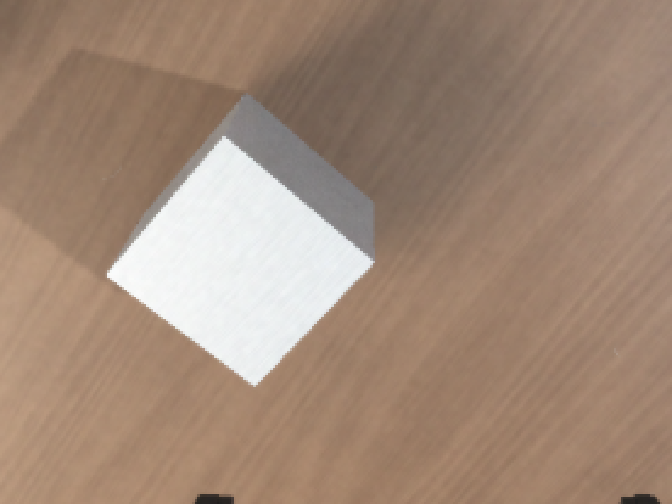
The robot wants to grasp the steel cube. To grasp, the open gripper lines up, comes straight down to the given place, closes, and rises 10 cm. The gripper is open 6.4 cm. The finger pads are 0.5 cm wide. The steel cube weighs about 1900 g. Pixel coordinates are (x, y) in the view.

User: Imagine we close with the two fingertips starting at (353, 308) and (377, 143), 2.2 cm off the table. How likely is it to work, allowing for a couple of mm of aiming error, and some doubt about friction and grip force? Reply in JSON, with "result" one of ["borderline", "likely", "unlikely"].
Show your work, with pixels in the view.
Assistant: Way in: clear.
The fingers overlap it by 4.0 cm from their tips.
They meet a corner or a slope.
That's too steep for friction to hold.
Answer: {"result": "unlikely"}
